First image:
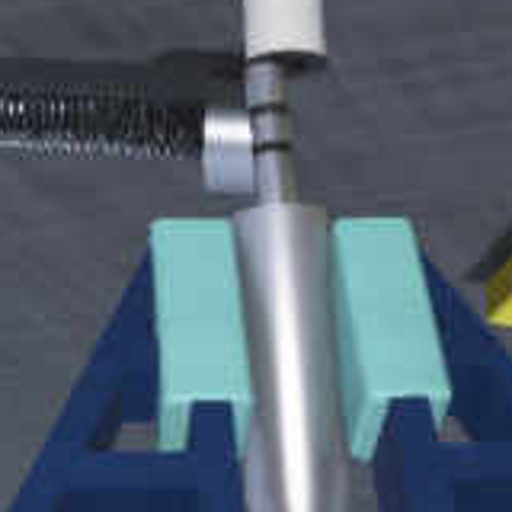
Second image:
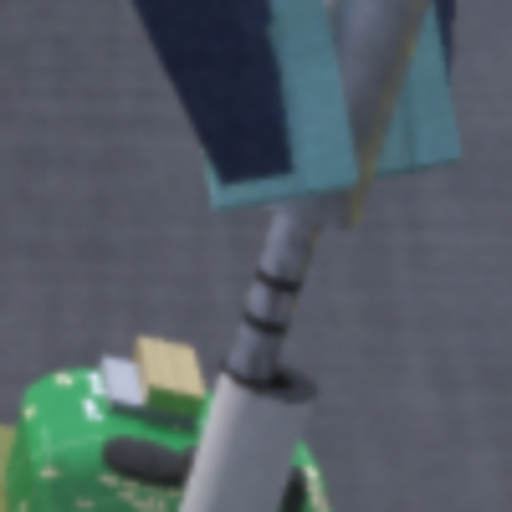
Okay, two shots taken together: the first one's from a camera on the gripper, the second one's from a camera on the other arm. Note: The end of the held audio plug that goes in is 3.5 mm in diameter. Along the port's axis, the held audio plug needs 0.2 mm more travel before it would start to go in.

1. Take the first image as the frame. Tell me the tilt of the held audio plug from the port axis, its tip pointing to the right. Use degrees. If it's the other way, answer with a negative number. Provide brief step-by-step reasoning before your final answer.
Tip at (263, 64)
30 mm back along its center line: (291, 399)
If it were straight, that would be at (277, 399)
The difference has a component of 14.4 px to the right
At about 11.78 px/mm, that's 14.4 / 11.78 = 1.2 mm
Its tail end leans asin(1.2 / 30) = 2° that way, so its tip points to the left
Answer: -2
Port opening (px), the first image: (286, 64)
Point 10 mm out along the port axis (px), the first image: (291, 171)
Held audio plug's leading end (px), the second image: (247, 377)
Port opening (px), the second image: (269, 378)
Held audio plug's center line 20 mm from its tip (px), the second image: (326, 132)
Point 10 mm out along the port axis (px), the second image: (305, 258)
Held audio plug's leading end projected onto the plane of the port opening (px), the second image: (246, 379)
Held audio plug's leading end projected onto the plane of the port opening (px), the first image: (263, 62)
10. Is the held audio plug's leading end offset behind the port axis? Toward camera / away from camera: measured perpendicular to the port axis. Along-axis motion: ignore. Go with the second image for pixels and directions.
No
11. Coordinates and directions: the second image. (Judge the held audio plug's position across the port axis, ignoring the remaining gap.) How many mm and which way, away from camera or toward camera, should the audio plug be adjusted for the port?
1.6 mm away from the camera.
